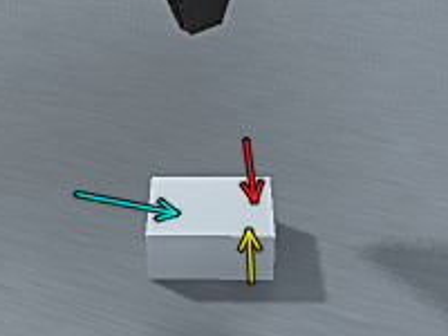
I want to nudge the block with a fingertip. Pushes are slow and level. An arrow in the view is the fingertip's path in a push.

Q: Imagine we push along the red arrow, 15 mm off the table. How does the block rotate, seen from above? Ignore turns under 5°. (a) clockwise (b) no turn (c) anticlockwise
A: a
